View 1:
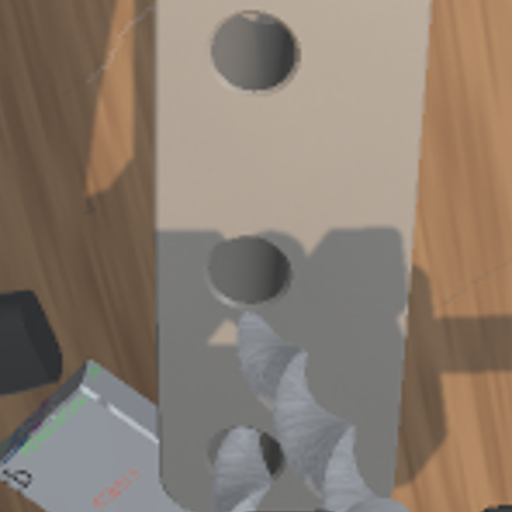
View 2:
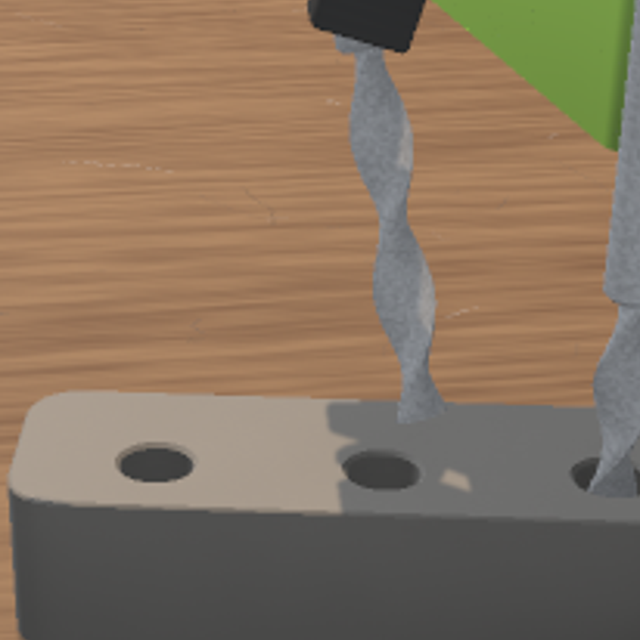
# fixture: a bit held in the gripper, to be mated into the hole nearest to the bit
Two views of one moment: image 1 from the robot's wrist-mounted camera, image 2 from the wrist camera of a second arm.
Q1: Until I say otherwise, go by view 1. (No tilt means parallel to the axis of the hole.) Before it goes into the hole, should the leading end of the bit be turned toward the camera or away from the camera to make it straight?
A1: toward
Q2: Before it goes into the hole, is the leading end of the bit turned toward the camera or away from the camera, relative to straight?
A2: away
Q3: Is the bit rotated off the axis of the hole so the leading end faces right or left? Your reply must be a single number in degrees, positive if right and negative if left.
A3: -15
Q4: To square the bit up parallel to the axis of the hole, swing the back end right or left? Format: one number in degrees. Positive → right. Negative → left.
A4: -15
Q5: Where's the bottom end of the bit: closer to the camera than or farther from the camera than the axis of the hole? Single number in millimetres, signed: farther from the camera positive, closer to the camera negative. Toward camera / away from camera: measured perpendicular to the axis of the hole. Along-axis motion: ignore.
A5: 4.7
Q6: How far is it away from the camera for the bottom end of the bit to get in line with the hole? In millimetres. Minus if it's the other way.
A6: -4.7
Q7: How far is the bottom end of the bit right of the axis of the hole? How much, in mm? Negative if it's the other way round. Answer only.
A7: 2.7
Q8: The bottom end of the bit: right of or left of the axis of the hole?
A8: right
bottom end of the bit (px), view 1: (259, 336)
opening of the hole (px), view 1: (247, 273)
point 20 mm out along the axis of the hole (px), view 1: (234, 361)
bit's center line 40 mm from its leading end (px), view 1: (345, 485)
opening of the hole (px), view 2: (383, 469)
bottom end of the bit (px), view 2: (422, 417)
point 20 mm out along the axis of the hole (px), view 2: (390, 337)
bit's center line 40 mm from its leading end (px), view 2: (378, 121)
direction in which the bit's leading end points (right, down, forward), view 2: [0.16, 0.95, 0.27]
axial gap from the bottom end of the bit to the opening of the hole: 7.2 mm
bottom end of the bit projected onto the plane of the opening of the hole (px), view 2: (419, 462)
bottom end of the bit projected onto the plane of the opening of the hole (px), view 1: (263, 305)
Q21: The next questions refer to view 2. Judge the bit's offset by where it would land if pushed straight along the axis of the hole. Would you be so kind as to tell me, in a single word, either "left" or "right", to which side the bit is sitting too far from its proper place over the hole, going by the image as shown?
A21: right
